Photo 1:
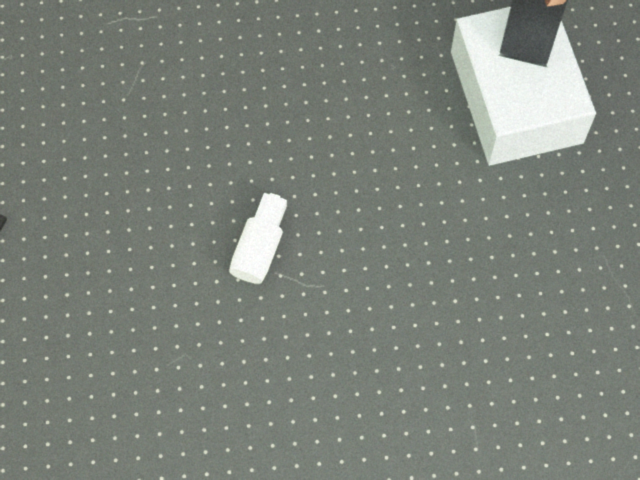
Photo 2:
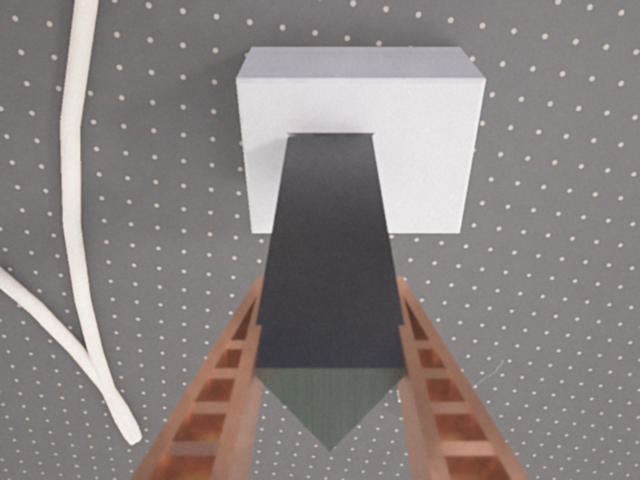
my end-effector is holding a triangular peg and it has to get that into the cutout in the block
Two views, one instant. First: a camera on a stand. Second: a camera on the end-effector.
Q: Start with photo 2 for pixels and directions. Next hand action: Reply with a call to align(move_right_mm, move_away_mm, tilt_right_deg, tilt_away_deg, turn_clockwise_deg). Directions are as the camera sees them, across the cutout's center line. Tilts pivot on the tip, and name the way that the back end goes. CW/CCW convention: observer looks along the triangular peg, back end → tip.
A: align(0.2, 0.0, 0, 0, 0)
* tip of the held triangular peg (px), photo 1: (526,46)
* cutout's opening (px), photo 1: (525,49)
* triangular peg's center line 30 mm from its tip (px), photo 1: (535,14)
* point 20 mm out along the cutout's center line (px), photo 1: (531,28)
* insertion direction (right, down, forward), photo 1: [0.01, 0.37, 0.93]
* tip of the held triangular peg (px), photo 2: (330,159)
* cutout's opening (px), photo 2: (330,156)
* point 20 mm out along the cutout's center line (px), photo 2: (330,189)
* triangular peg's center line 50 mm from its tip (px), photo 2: (330,262)
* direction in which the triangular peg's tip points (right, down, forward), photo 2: [0.00, -0.57, 0.82]
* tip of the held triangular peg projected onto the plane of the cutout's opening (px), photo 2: (330,156)
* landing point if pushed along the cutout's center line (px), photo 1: (525,48)
